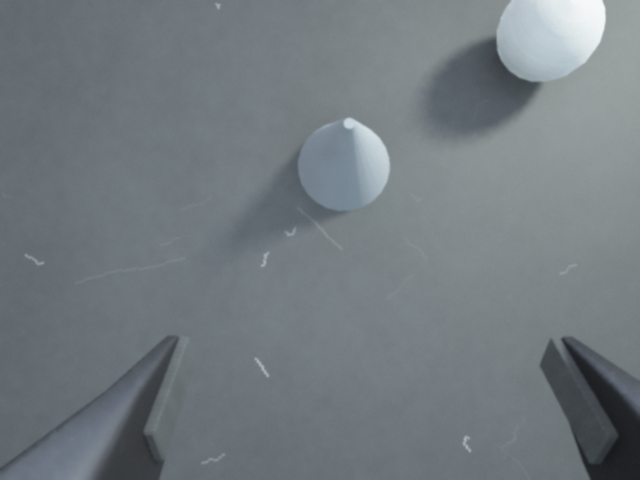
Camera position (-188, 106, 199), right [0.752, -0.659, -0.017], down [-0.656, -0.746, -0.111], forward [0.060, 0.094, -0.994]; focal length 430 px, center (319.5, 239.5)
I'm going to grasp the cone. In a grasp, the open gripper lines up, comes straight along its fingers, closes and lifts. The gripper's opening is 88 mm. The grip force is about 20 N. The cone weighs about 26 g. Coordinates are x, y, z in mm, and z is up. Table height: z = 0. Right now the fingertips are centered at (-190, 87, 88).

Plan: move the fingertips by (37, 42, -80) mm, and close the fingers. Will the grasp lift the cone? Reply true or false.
false

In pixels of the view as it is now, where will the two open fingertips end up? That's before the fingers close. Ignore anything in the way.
(252, 198) and (448, 197)

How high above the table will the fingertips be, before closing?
9 mm

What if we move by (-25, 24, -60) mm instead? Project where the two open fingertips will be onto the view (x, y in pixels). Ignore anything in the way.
(153, 322) and (376, 322)

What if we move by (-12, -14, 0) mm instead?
(190, 423) and (547, 426)

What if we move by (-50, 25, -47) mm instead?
(83, 370) and (327, 371)

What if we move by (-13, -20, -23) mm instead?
(224, 419) and (520, 420)
